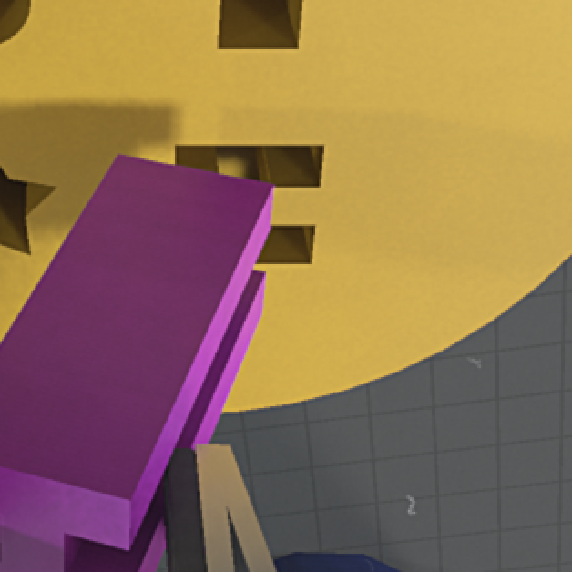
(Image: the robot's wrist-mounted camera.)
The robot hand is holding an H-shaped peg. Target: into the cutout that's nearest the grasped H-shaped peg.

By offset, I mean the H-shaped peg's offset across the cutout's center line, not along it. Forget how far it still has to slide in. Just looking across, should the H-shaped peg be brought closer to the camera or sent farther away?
farther away

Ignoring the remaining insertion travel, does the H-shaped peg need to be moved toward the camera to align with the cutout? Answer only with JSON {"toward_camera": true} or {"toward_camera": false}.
{"toward_camera": false}

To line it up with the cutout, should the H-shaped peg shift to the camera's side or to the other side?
the other side

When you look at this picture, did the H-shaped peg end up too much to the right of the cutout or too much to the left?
left

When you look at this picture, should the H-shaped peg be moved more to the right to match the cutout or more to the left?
right

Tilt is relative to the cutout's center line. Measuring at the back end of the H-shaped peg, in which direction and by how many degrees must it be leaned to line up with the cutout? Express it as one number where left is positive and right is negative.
-20°

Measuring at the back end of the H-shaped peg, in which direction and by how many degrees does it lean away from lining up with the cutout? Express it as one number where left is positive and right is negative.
+20°

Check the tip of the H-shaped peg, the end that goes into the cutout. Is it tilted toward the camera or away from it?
Away from it

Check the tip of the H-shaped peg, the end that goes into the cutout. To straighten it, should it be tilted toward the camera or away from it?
Toward the camera

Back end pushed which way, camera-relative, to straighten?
Away from the camera.
